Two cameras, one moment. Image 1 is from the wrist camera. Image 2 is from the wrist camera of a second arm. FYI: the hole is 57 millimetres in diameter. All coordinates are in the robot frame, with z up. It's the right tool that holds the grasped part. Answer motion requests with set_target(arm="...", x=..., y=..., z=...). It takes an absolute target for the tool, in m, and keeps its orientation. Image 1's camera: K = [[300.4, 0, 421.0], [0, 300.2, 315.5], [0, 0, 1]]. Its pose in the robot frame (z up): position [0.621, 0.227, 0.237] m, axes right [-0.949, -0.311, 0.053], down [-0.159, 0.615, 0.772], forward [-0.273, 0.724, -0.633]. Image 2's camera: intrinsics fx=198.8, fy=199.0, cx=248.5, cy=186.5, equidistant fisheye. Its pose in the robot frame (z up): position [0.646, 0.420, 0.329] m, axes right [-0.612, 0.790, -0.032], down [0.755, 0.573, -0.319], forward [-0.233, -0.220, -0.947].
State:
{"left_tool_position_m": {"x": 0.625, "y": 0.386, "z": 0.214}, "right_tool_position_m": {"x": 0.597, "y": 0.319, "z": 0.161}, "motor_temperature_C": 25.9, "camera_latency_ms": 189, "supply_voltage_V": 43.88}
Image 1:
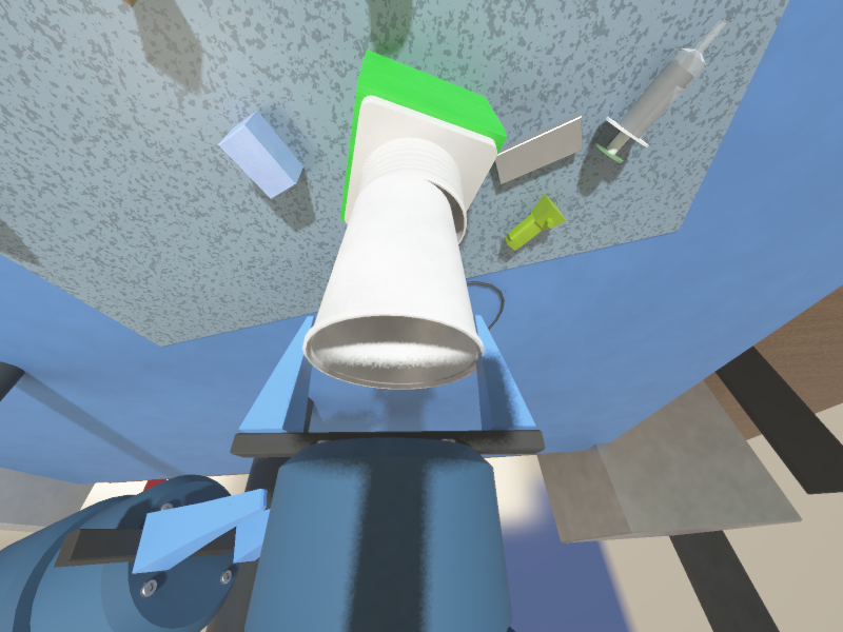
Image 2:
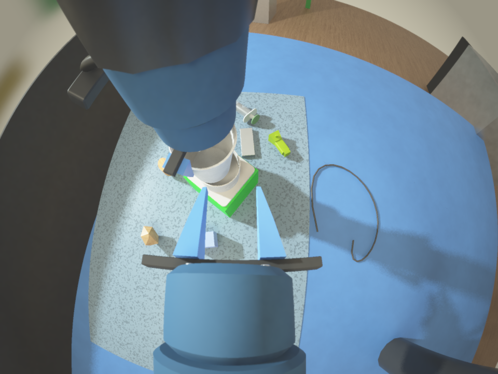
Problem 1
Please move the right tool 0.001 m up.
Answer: set_target(arm="right", x=0.597, y=0.319, z=0.162)
